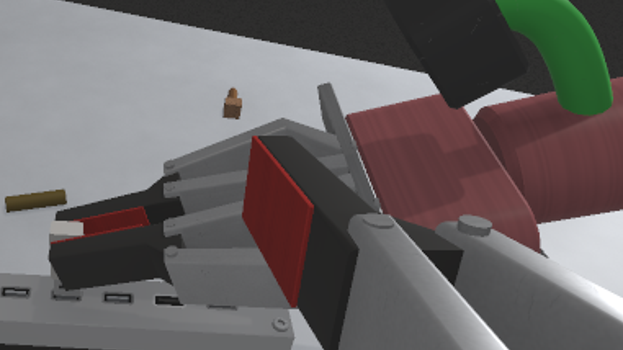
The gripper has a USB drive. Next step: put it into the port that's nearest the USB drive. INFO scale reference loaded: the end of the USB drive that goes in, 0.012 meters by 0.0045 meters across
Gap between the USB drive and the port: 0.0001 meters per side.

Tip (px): [67, 292]
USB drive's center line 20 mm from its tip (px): [67, 260]
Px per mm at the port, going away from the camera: 1.7

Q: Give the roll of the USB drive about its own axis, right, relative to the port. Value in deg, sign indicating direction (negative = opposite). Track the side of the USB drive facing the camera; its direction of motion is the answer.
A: -1
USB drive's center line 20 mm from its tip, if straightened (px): [67, 262]
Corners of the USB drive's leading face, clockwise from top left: [55, 288], [81, 289], [80, 297], [54, 295]

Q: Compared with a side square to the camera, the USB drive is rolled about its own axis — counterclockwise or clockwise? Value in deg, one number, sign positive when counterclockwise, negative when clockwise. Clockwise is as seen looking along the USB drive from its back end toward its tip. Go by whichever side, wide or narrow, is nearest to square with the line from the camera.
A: -7
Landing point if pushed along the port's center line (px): [67, 295]
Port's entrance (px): [66, 295]

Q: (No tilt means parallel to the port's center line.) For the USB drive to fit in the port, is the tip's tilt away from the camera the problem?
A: No

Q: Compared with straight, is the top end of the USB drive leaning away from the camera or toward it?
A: Away
